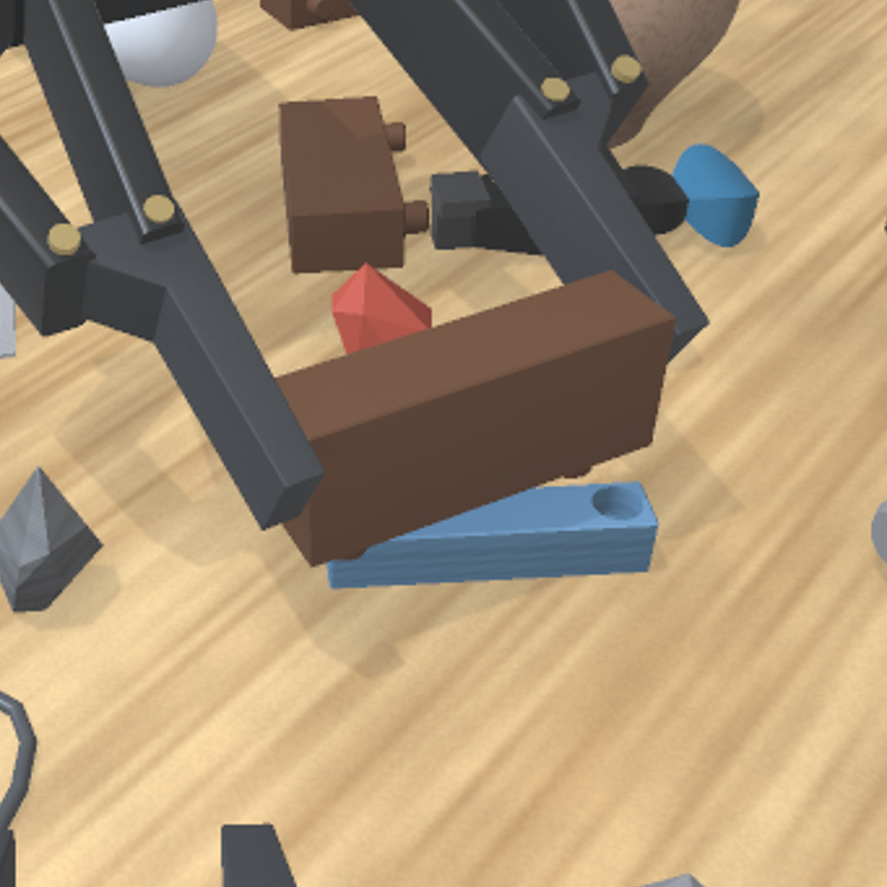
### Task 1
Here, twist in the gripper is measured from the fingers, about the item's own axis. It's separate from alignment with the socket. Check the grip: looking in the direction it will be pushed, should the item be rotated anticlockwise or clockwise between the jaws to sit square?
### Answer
It should be rotated anticlockwise between the jaws.
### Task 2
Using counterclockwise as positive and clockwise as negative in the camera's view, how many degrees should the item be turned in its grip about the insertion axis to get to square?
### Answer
+4°
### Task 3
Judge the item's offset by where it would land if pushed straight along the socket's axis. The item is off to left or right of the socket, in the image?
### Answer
Left
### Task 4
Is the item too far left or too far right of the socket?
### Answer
left
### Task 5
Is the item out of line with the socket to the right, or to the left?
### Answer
left
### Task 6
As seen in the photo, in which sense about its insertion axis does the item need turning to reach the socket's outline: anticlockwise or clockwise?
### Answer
clockwise
